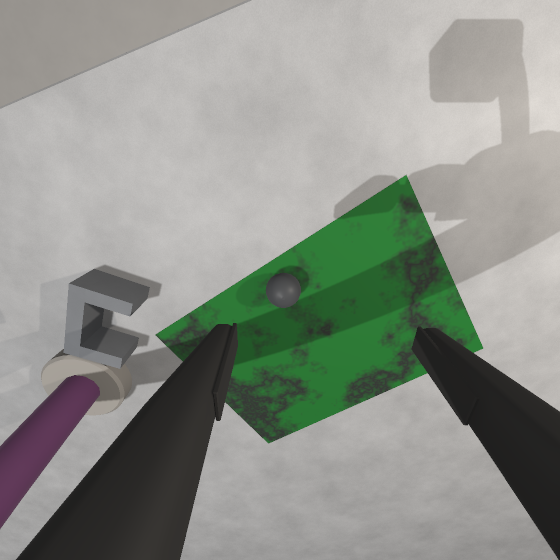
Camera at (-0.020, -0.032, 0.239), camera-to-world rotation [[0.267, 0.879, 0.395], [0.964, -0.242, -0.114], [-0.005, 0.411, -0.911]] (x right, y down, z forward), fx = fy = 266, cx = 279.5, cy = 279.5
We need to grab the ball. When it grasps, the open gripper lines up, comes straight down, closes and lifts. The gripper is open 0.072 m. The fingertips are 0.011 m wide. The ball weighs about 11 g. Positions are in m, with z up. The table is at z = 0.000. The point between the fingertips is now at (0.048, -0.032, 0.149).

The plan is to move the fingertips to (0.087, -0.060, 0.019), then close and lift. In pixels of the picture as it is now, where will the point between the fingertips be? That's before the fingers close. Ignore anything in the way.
(283, 291)

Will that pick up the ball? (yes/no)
yes

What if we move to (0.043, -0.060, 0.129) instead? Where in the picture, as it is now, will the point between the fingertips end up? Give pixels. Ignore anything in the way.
(262, 316)

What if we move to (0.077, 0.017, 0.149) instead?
(451, 365)

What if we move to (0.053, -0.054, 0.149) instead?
(277, 357)
